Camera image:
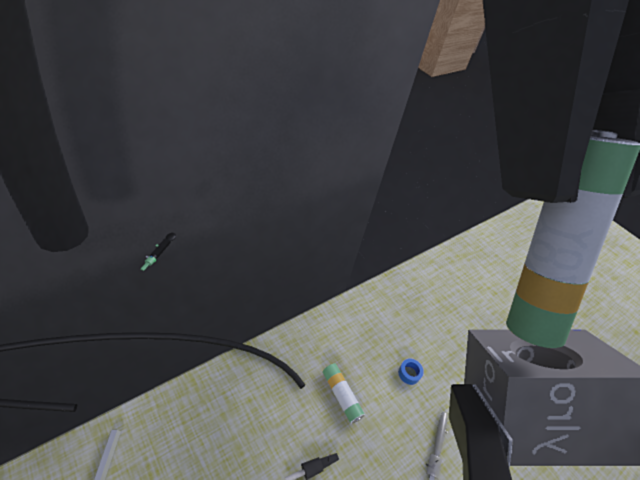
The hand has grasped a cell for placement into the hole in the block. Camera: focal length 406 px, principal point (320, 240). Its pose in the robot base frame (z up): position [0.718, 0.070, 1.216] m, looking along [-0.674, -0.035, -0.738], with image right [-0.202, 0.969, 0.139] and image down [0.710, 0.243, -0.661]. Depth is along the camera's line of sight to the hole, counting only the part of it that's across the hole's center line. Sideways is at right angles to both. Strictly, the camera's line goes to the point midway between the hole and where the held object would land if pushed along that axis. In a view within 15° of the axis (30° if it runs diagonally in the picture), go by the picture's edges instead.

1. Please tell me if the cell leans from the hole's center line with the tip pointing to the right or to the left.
left
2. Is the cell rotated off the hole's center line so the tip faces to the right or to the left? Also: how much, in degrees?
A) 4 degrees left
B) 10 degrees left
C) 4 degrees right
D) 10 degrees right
B
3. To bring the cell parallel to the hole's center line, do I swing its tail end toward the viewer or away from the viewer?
away
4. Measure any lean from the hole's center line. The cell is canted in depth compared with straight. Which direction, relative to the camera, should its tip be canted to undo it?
Toward the camera
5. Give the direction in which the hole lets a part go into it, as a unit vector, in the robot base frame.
[0.56, 0.23, -0.80]
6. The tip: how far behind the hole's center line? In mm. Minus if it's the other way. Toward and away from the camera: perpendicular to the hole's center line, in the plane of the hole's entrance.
-9.0
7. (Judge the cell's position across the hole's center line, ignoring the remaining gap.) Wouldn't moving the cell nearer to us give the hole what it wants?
No
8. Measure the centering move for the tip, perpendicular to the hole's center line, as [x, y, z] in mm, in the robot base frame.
[-6.4, 6.4, -2.6]
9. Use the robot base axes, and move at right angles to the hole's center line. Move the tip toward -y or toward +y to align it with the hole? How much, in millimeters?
+y, 6.4 mm
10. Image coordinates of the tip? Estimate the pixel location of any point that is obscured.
(534, 332)
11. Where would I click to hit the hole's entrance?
(545, 352)
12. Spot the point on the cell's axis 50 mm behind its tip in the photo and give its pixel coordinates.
(602, 137)
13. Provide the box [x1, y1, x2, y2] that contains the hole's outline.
[515, 341, 576, 366]
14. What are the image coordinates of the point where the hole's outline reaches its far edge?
(546, 342)
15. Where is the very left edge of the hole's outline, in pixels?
(516, 346)
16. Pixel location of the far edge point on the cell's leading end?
(536, 320)
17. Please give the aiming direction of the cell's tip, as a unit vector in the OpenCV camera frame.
[-0.10, 0.93, 0.36]
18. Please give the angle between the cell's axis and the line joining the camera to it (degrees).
63 degrees
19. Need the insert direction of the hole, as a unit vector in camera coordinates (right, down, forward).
[0.00, 0.98, 0.20]
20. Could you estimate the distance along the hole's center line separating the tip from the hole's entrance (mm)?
9.0 mm
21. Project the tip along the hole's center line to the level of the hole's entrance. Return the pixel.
(531, 363)
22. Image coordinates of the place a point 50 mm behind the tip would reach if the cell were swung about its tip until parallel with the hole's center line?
(557, 134)
